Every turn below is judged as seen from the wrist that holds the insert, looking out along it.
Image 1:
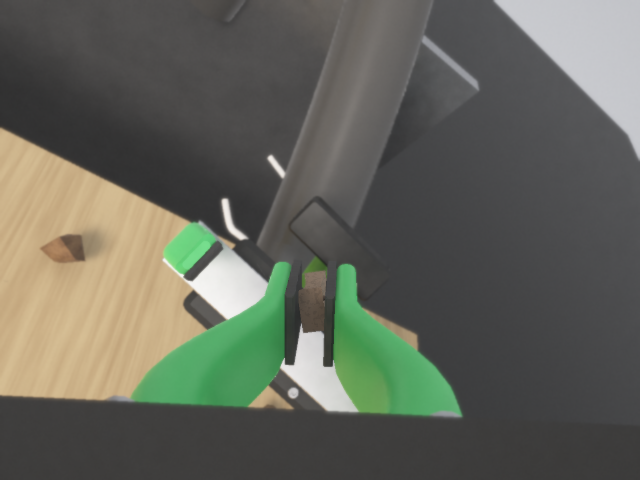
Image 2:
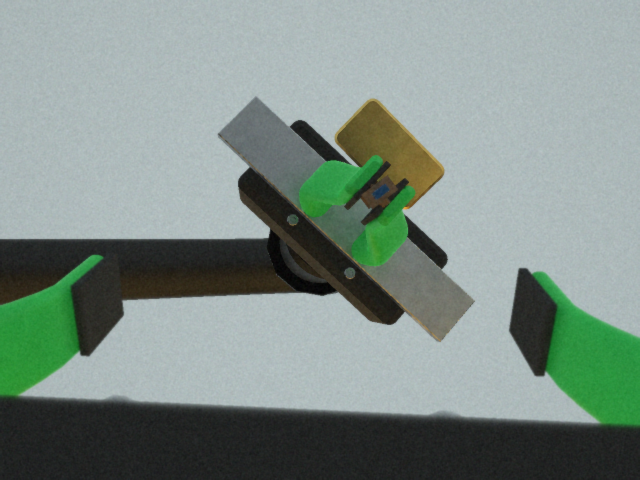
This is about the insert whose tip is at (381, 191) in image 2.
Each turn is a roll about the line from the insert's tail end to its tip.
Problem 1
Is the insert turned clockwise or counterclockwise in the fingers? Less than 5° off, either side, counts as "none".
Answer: Counterclockwise
